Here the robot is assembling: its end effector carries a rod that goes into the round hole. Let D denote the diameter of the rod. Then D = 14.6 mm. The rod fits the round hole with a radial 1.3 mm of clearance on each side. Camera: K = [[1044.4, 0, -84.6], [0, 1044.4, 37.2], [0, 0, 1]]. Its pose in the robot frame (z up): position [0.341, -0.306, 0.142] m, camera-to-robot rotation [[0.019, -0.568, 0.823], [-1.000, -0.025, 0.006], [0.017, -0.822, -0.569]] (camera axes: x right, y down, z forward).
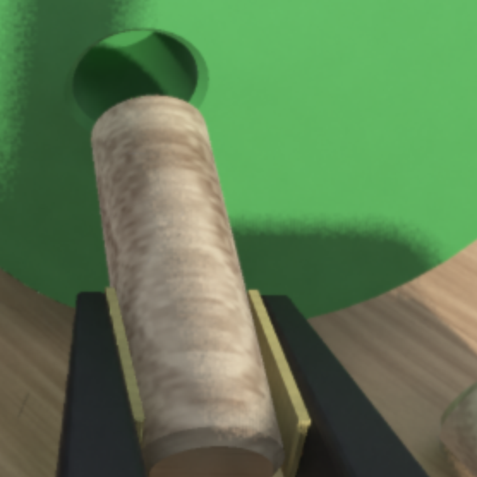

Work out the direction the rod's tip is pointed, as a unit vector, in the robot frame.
[0.99, 0.00, 0.14]
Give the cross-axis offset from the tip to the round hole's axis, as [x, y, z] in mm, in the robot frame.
[0.0, 0.0, -0.2]
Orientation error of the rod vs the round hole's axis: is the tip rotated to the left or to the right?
Right
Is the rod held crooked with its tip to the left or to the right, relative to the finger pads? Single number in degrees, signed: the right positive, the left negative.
1
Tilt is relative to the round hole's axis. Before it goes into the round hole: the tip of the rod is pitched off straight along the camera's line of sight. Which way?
Toward the lens
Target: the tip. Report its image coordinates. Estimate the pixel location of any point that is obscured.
(146, 127)
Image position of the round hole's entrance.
(136, 87)
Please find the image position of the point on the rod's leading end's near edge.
(138, 96)
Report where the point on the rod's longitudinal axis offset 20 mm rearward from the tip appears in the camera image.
(170, 256)
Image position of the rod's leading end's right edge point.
(193, 118)
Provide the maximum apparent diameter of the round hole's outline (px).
127
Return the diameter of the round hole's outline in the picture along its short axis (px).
98
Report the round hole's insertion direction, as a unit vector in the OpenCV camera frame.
[0.02, -0.57, 0.82]
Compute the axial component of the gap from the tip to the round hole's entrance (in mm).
8.8
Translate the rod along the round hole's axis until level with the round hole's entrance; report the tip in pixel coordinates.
(136, 85)
